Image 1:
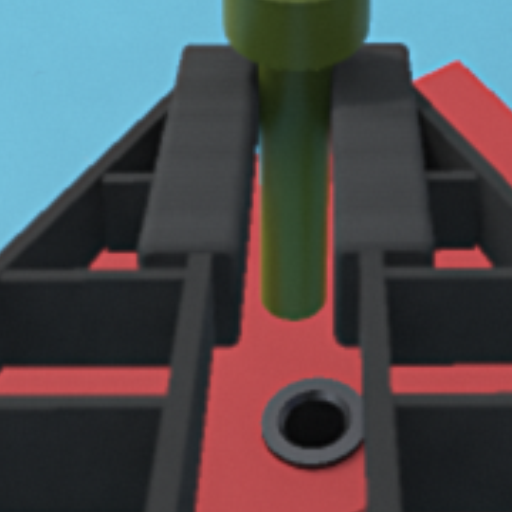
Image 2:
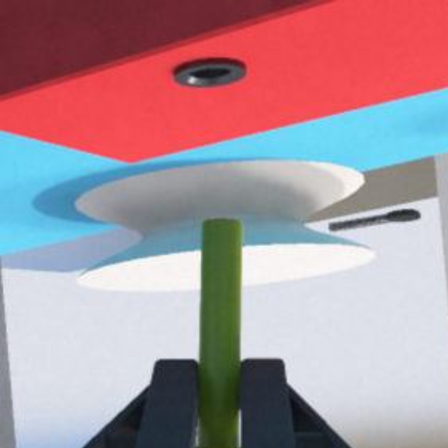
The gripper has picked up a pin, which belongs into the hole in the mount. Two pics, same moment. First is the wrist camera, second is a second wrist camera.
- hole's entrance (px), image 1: [314, 419]
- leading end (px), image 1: [293, 298]
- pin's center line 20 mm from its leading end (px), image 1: [295, 152]
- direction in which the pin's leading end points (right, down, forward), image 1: [-0.01, 0.75, 0.67]
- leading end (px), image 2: [222, 222]
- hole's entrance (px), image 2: [210, 76]
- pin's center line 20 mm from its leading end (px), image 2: [219, 349]
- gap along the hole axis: 24 mm
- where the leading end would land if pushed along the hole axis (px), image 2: [208, 68]
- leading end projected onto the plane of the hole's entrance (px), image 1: [315, 448]
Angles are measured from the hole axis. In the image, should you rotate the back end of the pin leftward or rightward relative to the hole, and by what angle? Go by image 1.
Leftward, 6°
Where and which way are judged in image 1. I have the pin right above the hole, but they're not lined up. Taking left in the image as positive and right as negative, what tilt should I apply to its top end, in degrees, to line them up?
6°
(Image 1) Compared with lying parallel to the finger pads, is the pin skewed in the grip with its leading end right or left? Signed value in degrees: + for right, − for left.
-1
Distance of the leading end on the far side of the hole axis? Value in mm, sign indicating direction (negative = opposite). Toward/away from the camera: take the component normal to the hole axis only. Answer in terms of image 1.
-4
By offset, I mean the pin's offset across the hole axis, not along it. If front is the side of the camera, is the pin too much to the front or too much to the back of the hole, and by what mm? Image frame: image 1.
Too much to the front, 4 mm.
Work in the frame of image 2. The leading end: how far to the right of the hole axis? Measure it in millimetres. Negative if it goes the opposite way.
0
